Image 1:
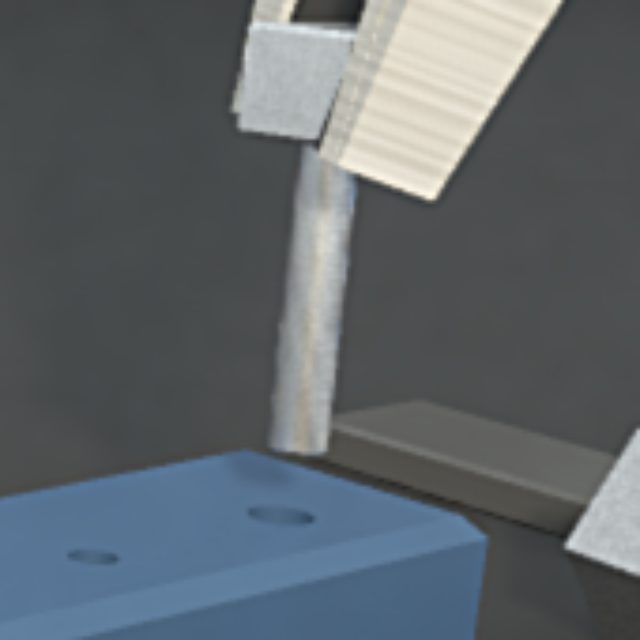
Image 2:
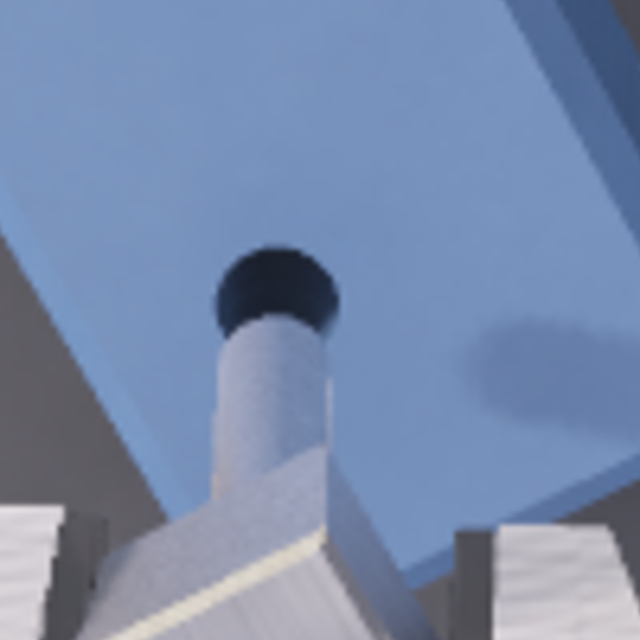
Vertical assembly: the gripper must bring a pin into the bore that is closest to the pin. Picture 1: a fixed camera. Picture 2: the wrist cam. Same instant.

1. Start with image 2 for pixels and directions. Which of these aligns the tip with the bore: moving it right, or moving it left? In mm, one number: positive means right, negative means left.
0

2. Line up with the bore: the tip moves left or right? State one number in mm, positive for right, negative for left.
0

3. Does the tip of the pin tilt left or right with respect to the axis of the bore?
left
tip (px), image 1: x=296, y=450
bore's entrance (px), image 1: x=280, y=515
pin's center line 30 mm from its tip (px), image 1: x=334, y=100
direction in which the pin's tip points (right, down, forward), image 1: [-0.06, 0.95, 0.31]
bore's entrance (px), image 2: x=277, y=305
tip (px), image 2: x=274, y=366
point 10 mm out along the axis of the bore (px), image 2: x=261, y=380
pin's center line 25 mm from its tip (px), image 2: x=270, y=592
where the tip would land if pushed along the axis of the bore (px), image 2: x=283, y=323
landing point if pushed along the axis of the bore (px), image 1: x=288, y=514

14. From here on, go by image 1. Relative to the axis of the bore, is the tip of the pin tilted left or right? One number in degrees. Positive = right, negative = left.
+1
